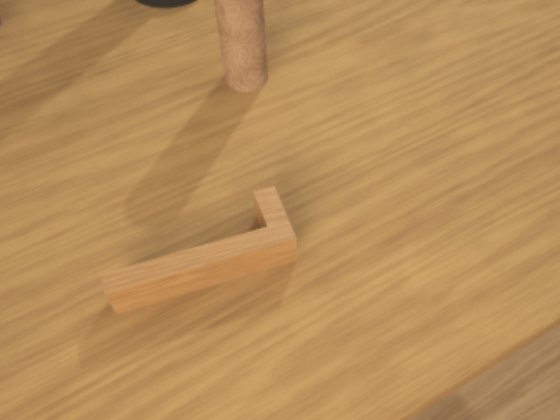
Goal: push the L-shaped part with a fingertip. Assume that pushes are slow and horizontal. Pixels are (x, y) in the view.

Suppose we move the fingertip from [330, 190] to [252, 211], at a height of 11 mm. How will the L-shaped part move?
It slides, and turns counterclockwise by about 15° (seen from above).
